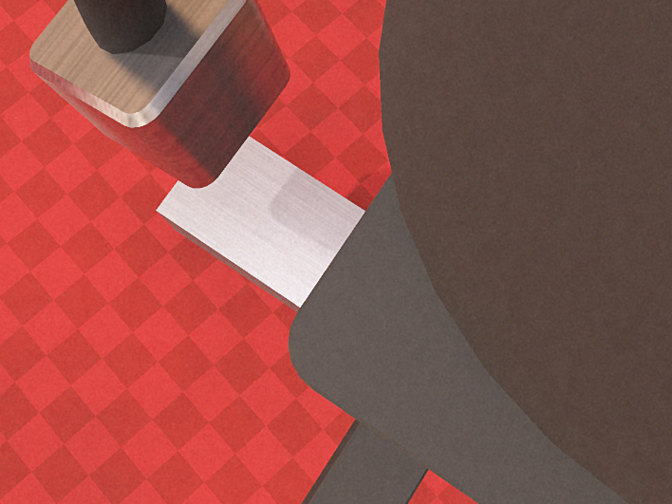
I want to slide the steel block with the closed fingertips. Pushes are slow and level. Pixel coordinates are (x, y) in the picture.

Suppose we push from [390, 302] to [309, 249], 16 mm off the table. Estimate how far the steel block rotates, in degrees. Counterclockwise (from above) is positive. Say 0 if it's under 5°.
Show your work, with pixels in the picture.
In the picture, it goes mostly left.
The center of mass is at [267, 223].
The push's line passes through the center of mass.
Pushing left, through the center of mass, slides it with almost no turn.
Answer: 0
